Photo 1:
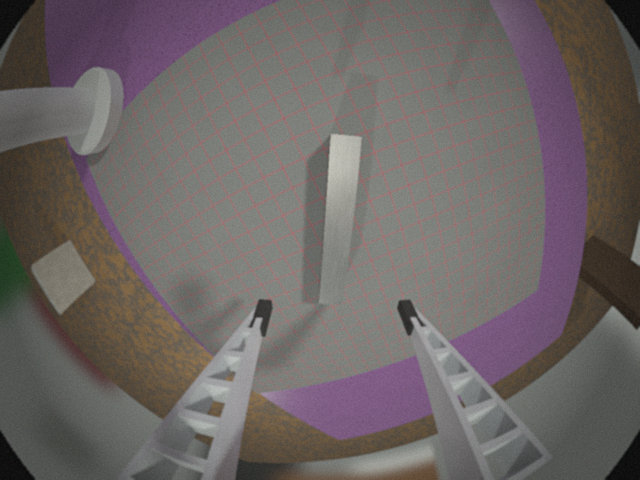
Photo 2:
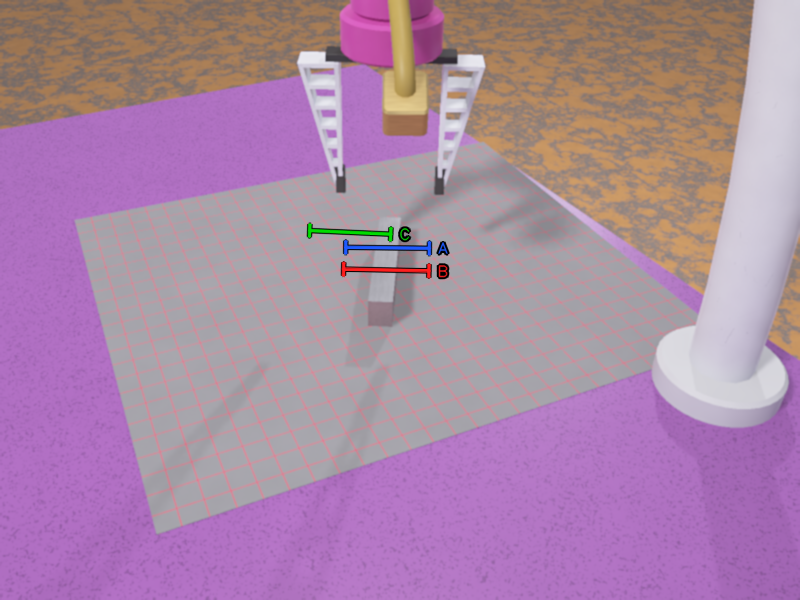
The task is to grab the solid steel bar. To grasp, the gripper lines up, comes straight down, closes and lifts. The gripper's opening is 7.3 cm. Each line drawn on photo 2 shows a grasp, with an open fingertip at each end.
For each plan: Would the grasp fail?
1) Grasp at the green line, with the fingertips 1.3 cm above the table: Yes.
